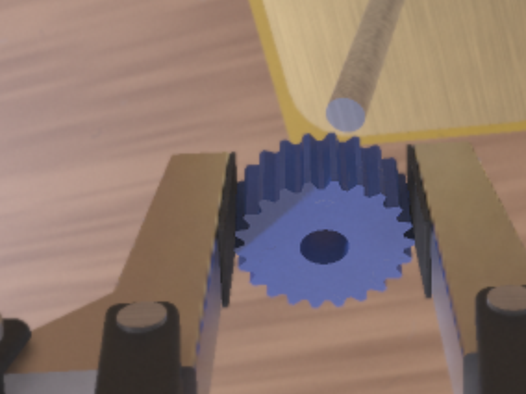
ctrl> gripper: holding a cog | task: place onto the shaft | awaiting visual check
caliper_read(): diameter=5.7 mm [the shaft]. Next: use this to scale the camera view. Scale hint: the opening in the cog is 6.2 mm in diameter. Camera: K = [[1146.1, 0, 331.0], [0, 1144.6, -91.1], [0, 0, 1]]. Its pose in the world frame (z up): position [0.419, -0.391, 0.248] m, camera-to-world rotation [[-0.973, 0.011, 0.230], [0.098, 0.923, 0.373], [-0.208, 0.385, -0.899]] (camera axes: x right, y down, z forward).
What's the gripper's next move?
Tilt the cog's tail end 15.8° left and 4.5° towards the camera, pivoting on its leading end. Shift the cog 0.8 mm left and 1.9 mm towards the camera. Then guide it straight on.
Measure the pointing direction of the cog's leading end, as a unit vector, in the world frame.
[0.22, -0.17, -0.96]
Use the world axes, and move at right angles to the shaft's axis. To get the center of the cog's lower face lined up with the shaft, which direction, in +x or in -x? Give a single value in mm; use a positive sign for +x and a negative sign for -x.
0.0
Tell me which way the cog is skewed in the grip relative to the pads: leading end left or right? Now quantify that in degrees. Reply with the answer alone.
0.0°
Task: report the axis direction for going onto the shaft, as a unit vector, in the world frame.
[0.00, 0.00, -1.00]
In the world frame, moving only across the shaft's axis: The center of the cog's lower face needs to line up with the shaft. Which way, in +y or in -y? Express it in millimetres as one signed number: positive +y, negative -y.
-2.1
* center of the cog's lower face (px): (322, 196)
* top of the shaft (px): (345, 115)
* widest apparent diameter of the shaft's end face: 40 px
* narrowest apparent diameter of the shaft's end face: 33 px
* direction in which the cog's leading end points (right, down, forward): [-0.04, -0.52, 0.85]
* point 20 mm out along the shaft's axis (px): (314, 201)
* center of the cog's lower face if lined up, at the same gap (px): (320, 183)
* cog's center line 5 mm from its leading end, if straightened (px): (314, 221)
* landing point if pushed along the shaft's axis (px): (346, 127)
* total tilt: 16.4°
